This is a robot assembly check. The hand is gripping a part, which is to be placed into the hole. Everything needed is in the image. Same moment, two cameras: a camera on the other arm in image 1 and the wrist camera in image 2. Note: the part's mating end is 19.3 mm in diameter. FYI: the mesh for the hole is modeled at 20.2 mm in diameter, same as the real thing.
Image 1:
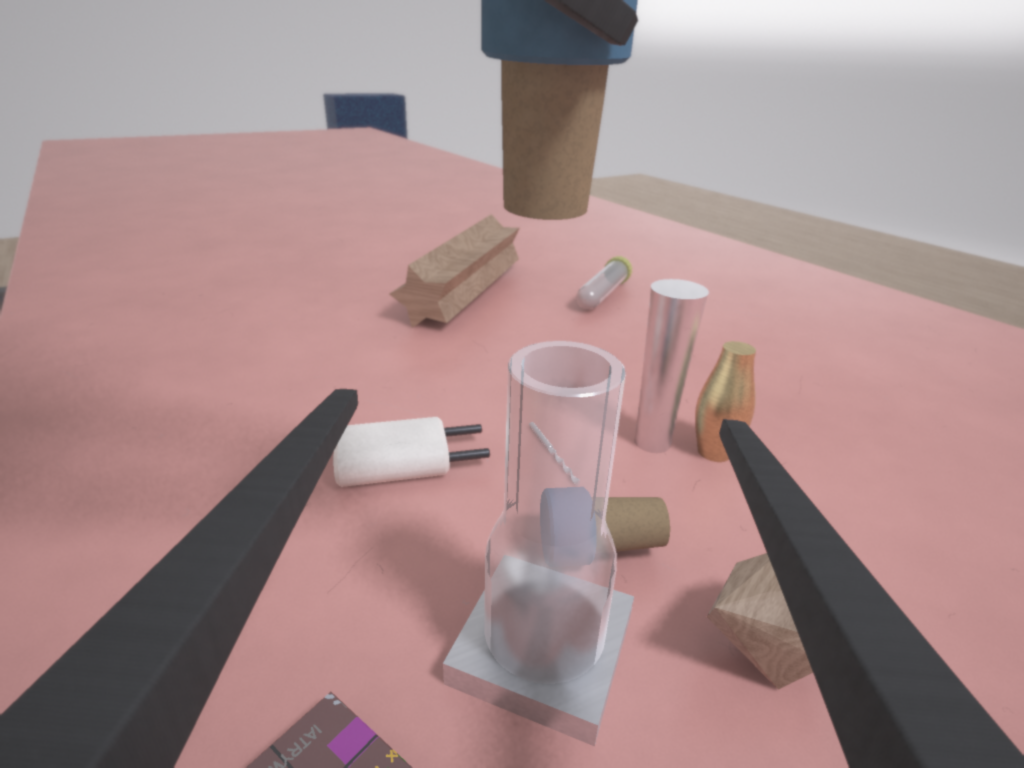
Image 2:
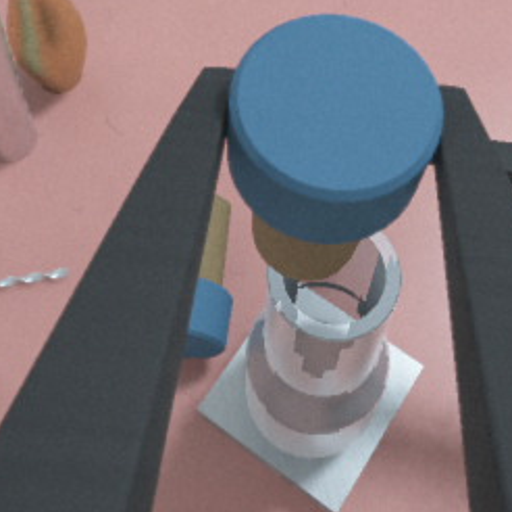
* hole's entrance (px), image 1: (566, 365)
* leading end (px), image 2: (305, 229)
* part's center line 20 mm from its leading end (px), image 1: (552, 99)

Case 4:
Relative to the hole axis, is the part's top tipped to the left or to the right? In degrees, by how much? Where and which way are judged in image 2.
3° right

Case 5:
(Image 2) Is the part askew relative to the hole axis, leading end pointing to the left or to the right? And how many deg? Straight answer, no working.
3° left

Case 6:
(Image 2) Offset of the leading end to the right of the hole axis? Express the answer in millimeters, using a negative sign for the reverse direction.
-6.2

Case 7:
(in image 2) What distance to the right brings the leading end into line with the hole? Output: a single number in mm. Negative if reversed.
6.2
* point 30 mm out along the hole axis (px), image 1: (577, 232)
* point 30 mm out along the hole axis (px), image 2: (346, 209)
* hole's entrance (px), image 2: (334, 272)
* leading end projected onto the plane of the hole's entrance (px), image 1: (537, 353)
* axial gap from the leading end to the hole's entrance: 33.4 mm
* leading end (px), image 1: (545, 207)
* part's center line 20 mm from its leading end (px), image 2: (318, 175)
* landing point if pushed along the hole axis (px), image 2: (297, 297)

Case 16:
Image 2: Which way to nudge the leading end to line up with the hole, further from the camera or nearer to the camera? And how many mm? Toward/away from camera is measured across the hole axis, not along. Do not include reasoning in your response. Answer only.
6.0 mm further

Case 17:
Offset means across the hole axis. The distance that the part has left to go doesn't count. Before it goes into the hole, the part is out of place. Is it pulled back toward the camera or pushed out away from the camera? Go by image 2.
Pulled back
